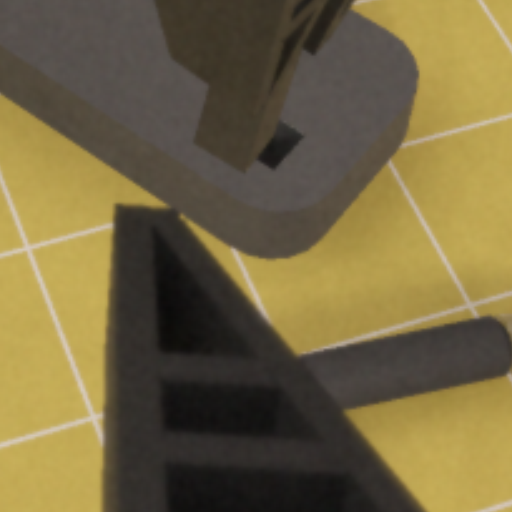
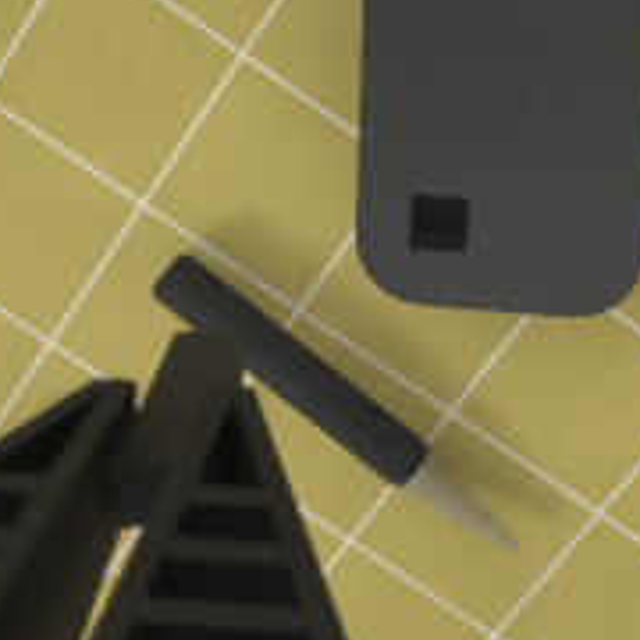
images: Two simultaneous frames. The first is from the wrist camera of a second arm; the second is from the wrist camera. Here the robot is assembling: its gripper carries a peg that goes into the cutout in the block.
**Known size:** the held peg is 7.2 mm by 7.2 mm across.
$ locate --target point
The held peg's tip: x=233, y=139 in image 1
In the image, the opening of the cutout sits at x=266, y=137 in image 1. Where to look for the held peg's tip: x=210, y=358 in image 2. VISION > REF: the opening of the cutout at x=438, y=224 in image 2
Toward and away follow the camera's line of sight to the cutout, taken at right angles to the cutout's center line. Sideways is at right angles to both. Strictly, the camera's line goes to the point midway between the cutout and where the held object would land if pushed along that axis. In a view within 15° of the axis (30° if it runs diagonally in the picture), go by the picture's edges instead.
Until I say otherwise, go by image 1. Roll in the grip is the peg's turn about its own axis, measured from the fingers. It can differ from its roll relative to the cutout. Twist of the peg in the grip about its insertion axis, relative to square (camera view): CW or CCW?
CCW

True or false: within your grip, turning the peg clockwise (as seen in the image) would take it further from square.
False

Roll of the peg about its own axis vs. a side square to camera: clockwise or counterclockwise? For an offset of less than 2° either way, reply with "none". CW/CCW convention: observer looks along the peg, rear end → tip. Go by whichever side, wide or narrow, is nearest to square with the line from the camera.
Clockwise

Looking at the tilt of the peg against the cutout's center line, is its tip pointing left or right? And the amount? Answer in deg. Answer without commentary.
Left, 6°

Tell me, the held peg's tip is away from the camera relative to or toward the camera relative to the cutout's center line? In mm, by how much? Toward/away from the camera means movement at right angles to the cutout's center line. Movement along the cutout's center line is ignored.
Toward, 24.0 mm

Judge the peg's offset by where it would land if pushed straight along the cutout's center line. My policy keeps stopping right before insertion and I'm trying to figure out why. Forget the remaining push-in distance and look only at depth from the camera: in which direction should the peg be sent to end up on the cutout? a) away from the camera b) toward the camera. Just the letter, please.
a
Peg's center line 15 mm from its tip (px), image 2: x=180, y=432
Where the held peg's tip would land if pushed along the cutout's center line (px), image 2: x=266, y=265
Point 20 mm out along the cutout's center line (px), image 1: x=280, y=44
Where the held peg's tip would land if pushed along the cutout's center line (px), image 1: x=214, y=278
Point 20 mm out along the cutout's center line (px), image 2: x=423, y=279
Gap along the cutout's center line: 29.6 mm
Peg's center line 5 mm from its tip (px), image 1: x=241, y=114

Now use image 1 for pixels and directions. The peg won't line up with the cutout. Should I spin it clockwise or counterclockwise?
Spin it 6° clockwise.

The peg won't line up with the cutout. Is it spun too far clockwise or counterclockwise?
It's spun 6° too far counterclockwise.
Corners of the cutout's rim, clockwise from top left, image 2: x=411, y=194, x=469, y=198, x=466, y=253, x=409, y=248
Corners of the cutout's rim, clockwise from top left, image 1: x=259, y=106, x=304, y=135, x=273, y=169, x=227, y=140

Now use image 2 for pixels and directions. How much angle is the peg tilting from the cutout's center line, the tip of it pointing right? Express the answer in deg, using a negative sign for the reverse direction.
-4

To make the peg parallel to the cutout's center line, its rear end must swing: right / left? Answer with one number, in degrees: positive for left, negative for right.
4
